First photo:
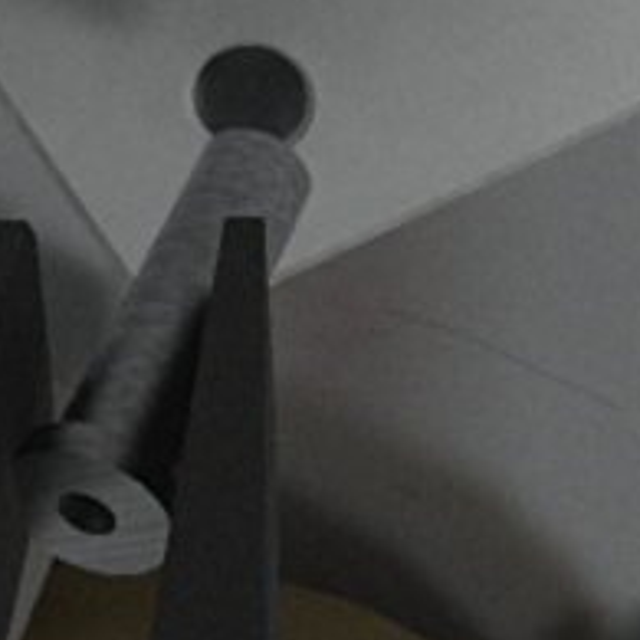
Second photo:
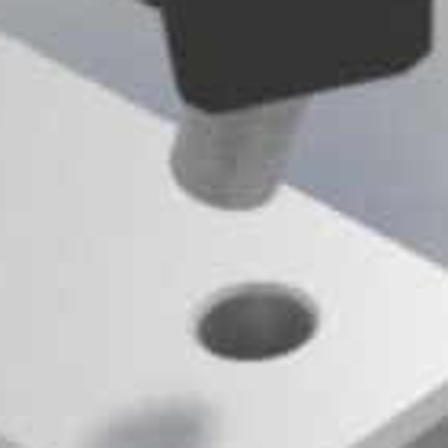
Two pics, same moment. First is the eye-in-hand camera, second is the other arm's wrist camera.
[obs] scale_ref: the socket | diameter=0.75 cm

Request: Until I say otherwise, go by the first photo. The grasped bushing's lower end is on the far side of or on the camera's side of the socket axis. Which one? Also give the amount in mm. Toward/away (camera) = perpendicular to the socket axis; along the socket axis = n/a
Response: camera's side, 1 mm
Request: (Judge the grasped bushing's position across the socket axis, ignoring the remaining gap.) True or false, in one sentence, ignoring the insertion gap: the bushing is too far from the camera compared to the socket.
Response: False, it is not too far from the camera.
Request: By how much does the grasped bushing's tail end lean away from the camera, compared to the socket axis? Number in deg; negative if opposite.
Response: 16
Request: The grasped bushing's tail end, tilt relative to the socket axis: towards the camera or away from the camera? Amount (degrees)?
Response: away, 16 degrees
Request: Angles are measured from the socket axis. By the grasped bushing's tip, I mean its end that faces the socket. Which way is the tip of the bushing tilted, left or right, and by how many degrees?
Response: Right, 14 degrees
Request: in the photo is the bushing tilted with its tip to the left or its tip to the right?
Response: right
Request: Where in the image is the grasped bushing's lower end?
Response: (255, 173)
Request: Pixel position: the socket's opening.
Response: (249, 101)
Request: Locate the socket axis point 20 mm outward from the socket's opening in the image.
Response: (227, 258)
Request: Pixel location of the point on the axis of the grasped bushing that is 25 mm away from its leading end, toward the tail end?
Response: (100, 487)
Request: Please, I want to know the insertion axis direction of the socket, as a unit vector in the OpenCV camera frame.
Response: [0.00, -0.46, 0.89]
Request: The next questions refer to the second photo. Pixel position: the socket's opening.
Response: (255, 320)
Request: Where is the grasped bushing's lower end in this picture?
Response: (225, 169)
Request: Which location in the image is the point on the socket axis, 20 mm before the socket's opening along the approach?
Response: (227, 51)
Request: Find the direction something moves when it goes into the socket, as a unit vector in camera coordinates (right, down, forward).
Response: [-0.02, 0.78, 0.63]
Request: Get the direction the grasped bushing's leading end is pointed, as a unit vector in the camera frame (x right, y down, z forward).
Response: [-0.34, 0.62, 0.71]
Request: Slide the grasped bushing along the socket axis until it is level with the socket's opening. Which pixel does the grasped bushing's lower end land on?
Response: (240, 313)
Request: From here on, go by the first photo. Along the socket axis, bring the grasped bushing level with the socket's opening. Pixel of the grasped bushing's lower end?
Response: (266, 92)
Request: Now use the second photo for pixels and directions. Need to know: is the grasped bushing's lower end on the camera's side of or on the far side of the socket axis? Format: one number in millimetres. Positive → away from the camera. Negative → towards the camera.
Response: 1
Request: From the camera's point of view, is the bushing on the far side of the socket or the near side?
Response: The far side
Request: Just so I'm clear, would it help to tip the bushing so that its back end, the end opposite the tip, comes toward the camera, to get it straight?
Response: No
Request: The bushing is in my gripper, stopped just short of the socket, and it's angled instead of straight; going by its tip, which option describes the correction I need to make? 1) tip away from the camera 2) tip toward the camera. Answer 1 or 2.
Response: 2
